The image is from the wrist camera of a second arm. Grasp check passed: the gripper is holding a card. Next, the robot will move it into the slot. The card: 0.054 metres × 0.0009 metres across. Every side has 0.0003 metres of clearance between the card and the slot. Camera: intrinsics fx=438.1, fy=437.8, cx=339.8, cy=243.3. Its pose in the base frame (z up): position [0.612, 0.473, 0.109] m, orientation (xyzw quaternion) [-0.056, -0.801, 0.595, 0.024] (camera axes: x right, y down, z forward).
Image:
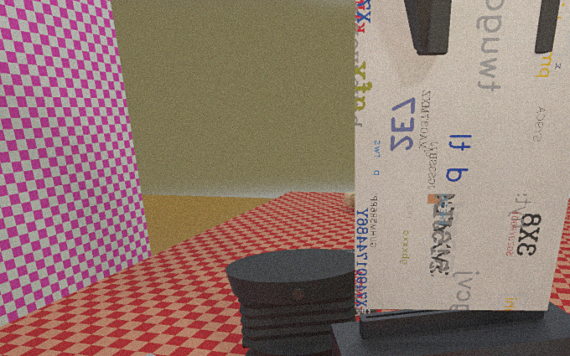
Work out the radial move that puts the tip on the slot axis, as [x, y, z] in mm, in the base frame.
[-3.9, -6.7, 0.0]

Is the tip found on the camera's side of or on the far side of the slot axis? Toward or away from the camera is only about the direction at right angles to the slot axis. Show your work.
Tip at [449, 309], slot at [454, 307]
Gap along the axis ≈ 3.0 mm
Pushed straight in, it lands at [449, 318]
Its miss has a component of 11.4 px towards the camera
Scale that way ≈ 1.48 px/mm
Offset = 11.4 / 1.48 = 7.7 mm
Final answer: camera's side

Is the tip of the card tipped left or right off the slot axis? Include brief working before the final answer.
Tip at [449, 309]
50 mm back along its center line: [467, 129]
If it were straight, that would be at [458, 127]
The difference has a component of 8.3 px right
At about 4.22 px/mm, that's 8.3 / 4.22 = 2.0 mm
Its top leans asin(2.0 / 50) = 2° that way, so its tip points left
Final answer: left

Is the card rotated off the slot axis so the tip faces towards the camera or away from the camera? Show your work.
If it were straight, the card would be seen about 65° from end-on
It's seen about 60° from end-on
Its top leans 65 - 60 = 5° towards the camera, so its tip points away from the camera
Final answer: away

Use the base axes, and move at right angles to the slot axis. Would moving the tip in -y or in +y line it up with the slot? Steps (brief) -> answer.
Move right ≈ 1.2 mm, along [-0.93, 0.37, 0.00]
Move away from the camera ≈ 7.7 mm, along [-0.37, -0.93, 0.00]
y: 1.2 × 0.37 + 7.7 × -0.93 = -6.7 mm
Final answer: -y

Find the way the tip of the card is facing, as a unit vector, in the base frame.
[0.01, -0.09, -1.00]

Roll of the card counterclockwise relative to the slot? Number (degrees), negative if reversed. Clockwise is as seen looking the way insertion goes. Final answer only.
-12

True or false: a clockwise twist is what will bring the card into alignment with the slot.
False

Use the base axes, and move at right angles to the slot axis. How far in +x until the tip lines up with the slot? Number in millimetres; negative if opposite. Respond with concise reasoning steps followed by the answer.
Move right ≈ 1.2 mm, along [-0.93, 0.37, 0.00]
Move away from the camera ≈ 7.7 mm, along [-0.37, -0.93, 0.00]
x: 1.2 × -0.93 + 7.7 × -0.37 = -4.0 mm
Final answer: -4.0

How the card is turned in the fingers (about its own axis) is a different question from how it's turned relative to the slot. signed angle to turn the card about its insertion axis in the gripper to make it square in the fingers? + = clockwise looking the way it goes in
-13°

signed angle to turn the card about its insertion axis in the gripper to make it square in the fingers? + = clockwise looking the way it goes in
-13°

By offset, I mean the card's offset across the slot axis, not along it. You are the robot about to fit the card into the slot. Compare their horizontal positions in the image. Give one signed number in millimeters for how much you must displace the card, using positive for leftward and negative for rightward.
-1.2 mm

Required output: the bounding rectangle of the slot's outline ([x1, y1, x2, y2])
[368, 298, 535, 318]

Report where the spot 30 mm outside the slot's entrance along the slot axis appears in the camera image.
[459, 210]

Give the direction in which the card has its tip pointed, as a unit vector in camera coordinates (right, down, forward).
[0.01, 0.93, 0.38]
